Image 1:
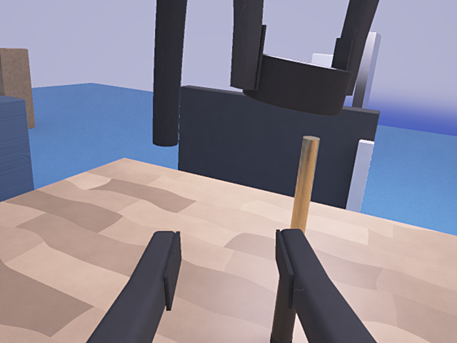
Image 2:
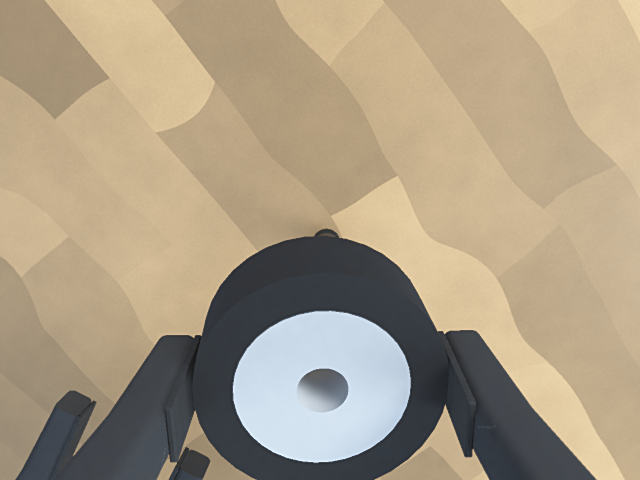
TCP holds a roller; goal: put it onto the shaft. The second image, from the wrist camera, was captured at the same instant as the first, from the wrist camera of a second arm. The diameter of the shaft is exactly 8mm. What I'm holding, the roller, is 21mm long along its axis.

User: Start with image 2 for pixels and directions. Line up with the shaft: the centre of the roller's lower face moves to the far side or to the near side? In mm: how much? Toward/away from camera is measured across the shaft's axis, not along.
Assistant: 21 mm to the far side

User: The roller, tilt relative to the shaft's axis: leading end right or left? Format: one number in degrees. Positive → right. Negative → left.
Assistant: -6

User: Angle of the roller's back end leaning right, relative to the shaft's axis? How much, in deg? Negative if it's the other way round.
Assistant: 6

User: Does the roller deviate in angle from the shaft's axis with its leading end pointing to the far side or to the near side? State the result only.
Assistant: near side

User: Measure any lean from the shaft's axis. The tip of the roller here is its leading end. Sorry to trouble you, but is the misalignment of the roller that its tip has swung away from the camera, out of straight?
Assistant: No
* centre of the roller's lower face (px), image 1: (290, 102)
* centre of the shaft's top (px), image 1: (311, 138)
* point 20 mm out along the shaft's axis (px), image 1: (317, 96)
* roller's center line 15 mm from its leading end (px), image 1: (297, 73)
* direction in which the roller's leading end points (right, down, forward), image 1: [-0.19, 0.93, 0.33]
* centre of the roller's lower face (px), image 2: (316, 338)
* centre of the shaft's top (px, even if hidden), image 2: (316, 385)
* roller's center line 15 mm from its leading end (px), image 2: (320, 374)
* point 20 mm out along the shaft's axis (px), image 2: (313, 431)
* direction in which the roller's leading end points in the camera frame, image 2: [-0.07, -0.35, 0.93]
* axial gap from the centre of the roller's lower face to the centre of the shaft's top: 14 mm
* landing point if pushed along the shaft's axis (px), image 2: (318, 314)
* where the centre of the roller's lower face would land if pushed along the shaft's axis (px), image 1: (287, 128)
